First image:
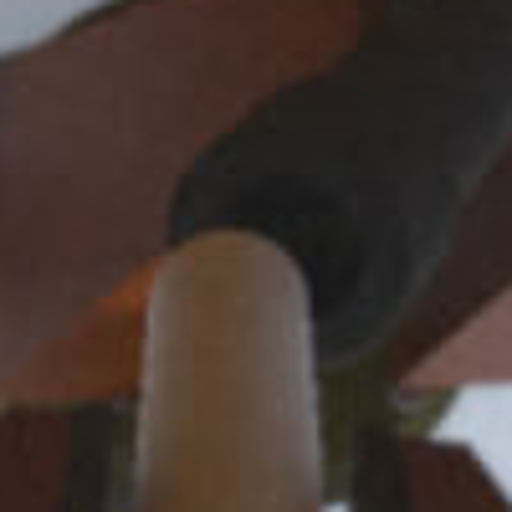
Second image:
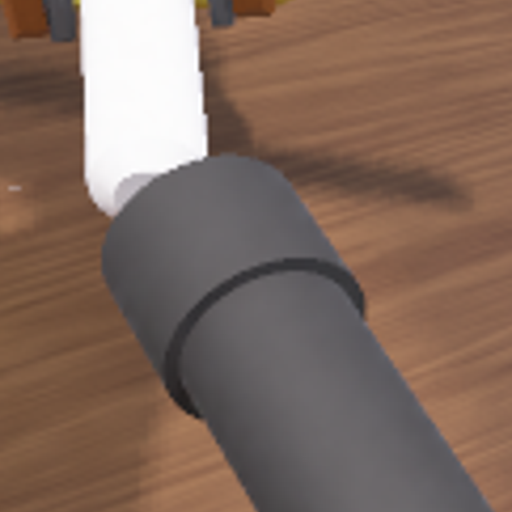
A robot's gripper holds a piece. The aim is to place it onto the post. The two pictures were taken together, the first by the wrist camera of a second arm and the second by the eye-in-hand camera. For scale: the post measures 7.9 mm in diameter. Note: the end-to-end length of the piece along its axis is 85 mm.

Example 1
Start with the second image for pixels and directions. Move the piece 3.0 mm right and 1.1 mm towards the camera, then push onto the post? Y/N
No. That move goes the wrong way. Swing the piece's tail end 19° left, pivoting on its leading end. Shift the piece 3.0 mm left and 1.1 mm towards the camera. Then slide it straight on.
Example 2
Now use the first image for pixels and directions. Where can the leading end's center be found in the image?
(285, 251)
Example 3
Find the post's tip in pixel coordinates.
(228, 290)
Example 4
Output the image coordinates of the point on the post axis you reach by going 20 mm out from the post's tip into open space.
(228, 160)
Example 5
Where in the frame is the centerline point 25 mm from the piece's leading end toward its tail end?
(406, 119)
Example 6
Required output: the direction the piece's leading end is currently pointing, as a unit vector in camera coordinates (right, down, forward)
[-0.35, 0.25, -0.90]
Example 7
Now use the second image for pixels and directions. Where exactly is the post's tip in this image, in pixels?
(150, 197)
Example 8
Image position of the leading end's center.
(200, 237)
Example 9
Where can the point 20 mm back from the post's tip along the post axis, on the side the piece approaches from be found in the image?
(165, 425)
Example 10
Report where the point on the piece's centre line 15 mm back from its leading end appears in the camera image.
(295, 387)
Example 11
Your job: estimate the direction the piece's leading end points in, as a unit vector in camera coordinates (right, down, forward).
[-0.51, -0.66, 0.55]
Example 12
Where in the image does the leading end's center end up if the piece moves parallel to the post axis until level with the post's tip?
(197, 207)
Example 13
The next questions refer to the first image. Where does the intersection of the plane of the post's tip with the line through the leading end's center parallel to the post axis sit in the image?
(287, 271)
